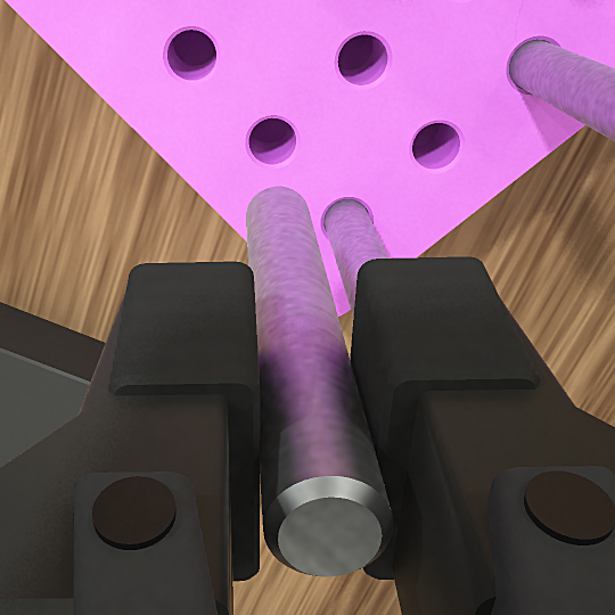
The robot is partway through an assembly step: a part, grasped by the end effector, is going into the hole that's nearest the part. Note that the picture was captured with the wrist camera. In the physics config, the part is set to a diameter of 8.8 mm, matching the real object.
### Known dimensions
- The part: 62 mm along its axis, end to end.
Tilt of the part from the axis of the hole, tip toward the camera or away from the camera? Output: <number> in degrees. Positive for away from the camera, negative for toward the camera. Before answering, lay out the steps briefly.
If it were straight, the part would be seen about 20° from end-on
It's seen about 20° from end-on
Its tail end leans 20 - 20 = 0°
Answer: 0

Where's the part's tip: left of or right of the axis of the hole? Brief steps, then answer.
Tip at (277, 214), hole at (272, 142)
Gap along the axis ≈ 42.8 mm
Pushed straight in, it lands at (264, 136)
Its miss has a component of 6.9 px left
Scale that way ≈ 5.29 px/mm
Offset = 6.9 / 5.29 = 1.3 mm
Answer: left

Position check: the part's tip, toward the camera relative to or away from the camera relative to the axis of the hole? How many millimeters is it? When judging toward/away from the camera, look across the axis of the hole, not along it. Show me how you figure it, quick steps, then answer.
Tip at (277, 214), hole at (272, 142)
Gap along the axis ≈ 42.8 mm
Pushed straight in, it lands at (264, 136)
Its miss has a component of 7.9 px toward the camera
Scale that way ≈ 5.15 px/mm
Offset = 7.9 / 5.15 = 1.5 mm
Answer: toward, 1.5 mm

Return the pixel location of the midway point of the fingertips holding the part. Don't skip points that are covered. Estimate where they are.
(301, 363)

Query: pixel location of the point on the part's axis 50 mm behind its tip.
(311, 427)

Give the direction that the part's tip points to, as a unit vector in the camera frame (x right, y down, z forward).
[0.02, -0.41, 0.91]
